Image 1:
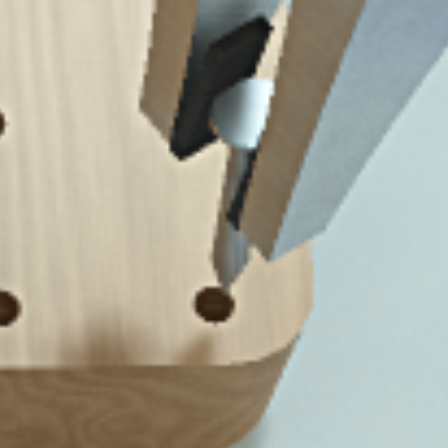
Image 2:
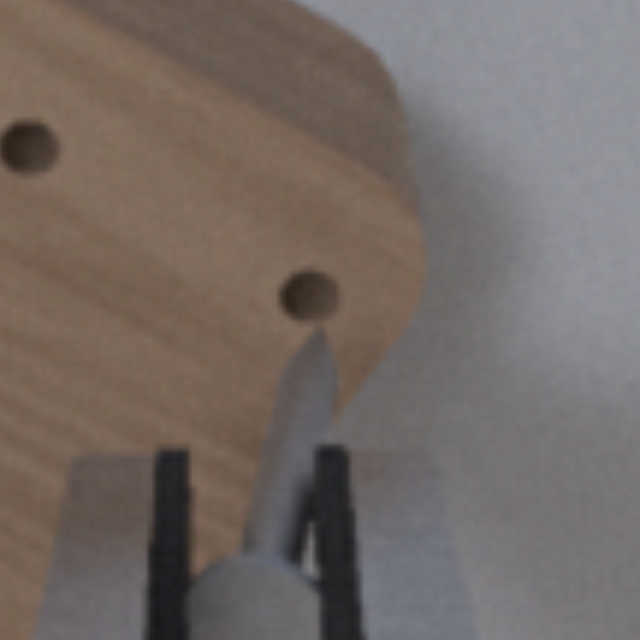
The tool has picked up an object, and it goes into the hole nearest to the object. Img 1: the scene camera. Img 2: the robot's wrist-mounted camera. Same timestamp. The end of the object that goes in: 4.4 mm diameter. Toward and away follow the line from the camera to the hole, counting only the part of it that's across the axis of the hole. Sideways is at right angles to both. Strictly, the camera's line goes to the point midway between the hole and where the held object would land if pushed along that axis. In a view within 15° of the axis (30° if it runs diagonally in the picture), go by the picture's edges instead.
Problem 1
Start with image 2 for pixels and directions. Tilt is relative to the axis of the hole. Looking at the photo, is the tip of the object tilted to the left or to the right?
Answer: To the right.

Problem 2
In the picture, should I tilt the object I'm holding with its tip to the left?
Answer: Yes
